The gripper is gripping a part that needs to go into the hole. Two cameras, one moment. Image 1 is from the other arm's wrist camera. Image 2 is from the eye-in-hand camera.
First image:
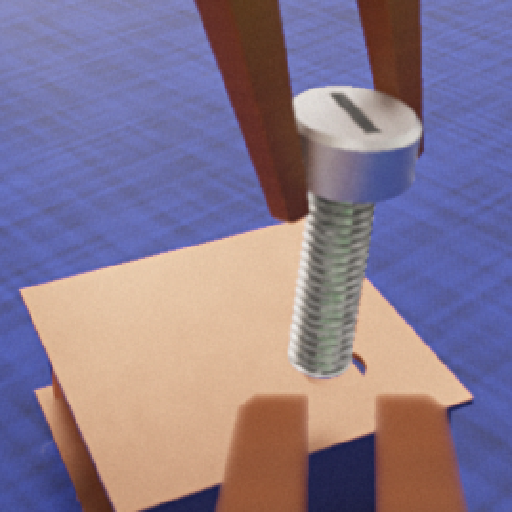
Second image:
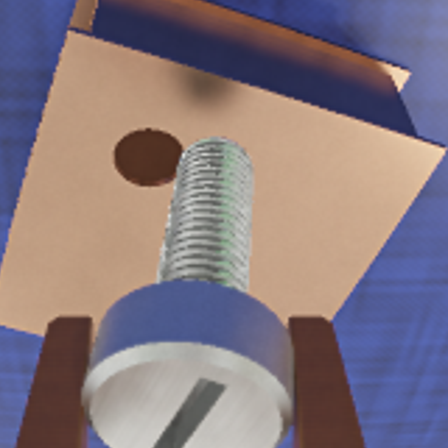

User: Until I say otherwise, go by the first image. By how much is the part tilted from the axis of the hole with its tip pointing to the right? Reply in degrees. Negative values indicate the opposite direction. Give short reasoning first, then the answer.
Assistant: Tip at (319, 360)
50 mm back along its center line: (353, 115)
If it were straight, that would be at (317, 116)
The difference has a component of 36.2 px to the right
At about 6.12 px/mm, that's 36.2 / 6.12 = 5.9 mm
Its back end leans asin(5.9 / 50) = 7° that way, so its tip points to the left
=> -7
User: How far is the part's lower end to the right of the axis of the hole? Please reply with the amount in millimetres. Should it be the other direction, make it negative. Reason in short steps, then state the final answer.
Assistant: Tip at (319, 360), hole at (334, 367)
Gap along the axis ≈ 12.2 mm
Pushed straight in, it lands at (319, 411)
Its miss has a component of 14.4 px to the left
Scale that way ≈ 5.19 px/mm
Offset = 14.4 / 5.19 = 2.8 mm
=> -2.8
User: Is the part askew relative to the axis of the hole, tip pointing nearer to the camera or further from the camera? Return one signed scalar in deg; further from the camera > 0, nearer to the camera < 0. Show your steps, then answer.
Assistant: If it were straight, the part would be seen about 52° from end-on
It's seen about 53° from end-on
Its back end leans 53 - 52 = 1° further from the camera, so its tip points nearer to the camera
=> -1
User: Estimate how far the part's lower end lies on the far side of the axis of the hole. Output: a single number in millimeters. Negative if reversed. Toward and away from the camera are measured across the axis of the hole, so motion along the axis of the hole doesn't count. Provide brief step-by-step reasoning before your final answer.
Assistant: The first image: tip at (319, 360), hole at (334, 367)
The second image: tip at (216, 167), hole at (149, 158)
Let g be the gap along the axis, d the offset away from the first image's camera, and s the offset to the right in the first image
s ≈ -2.8 mm
In the first image it looks 1.3 mm out along the axis: 0.78 g + 0.63 d = 1.3
In the second image it looks 10.6 mm across the axis (right is positive): -0.65 d - 0.76 s = 10.6
Solving: g = 12.2 mm, d = -13.0 mm
=> -13.0
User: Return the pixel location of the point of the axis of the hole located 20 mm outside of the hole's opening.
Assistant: (334, 284)
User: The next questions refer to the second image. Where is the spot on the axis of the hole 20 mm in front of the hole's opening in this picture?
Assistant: (144, 234)
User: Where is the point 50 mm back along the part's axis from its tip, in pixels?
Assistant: (185, 419)
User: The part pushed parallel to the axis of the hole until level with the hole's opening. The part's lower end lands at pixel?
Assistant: (213, 124)
